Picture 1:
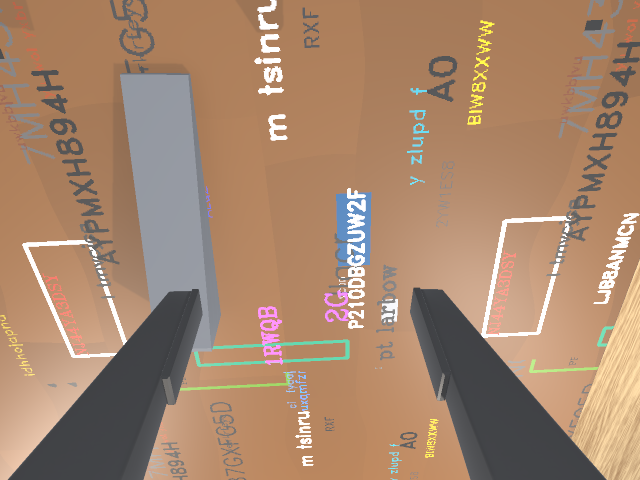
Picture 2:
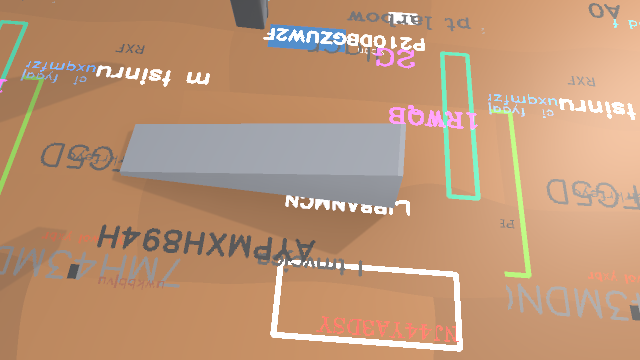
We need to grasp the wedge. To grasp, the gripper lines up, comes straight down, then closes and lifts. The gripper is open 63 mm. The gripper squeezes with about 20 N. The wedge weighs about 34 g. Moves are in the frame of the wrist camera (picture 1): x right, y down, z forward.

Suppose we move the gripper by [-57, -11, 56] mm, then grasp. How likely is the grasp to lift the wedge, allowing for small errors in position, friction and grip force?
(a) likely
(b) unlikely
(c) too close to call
a

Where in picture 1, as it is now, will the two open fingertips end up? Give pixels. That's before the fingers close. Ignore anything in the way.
[100, 257] and [250, 256]
